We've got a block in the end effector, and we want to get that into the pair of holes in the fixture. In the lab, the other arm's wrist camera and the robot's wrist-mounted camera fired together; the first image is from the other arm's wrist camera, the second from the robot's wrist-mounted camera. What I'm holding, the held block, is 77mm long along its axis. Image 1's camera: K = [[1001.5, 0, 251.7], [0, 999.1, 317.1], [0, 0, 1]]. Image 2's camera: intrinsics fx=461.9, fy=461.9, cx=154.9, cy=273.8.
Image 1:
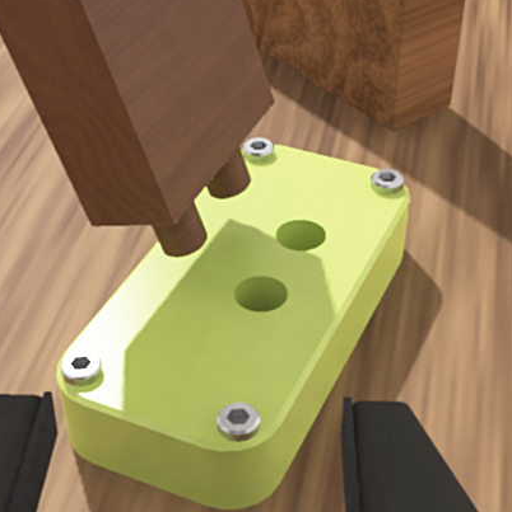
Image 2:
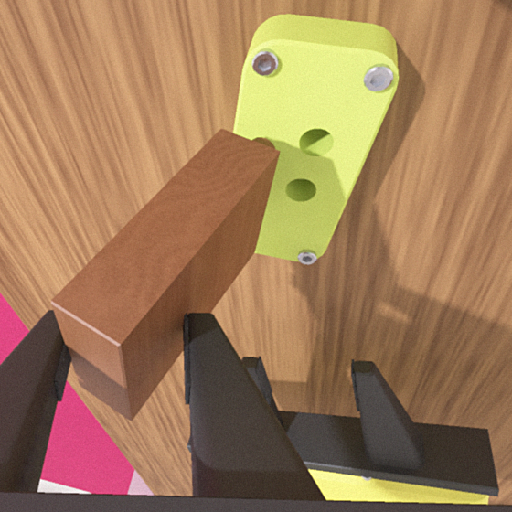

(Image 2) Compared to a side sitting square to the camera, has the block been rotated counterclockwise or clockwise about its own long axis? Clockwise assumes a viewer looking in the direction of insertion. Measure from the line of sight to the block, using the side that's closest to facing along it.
counterclockwise
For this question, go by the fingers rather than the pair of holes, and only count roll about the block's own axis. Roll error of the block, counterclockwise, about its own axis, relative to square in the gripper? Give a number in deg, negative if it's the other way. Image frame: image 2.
0
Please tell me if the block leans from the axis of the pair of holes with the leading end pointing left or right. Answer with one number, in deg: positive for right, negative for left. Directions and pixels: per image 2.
19
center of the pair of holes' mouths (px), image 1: (281, 263)
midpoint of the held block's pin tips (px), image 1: (209, 216)
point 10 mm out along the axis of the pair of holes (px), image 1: (282, 218)
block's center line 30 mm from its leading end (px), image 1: (148, 63)
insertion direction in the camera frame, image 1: [0.01, 0.73, 0.68]
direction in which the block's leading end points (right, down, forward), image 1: [0.30, 0.78, 0.55]
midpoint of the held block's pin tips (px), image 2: (258, 173)
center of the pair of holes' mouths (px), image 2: (308, 167)
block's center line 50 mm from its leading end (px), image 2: (164, 286)
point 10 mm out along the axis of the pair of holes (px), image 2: (305, 189)
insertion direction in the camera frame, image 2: [0.28, -0.76, 0.59]
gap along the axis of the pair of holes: 6.4 mm
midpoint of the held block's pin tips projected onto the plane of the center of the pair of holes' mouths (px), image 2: (261, 160)
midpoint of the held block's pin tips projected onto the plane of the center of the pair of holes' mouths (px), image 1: (210, 244)
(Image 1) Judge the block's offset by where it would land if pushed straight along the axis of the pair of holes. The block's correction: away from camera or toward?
Toward the camera.
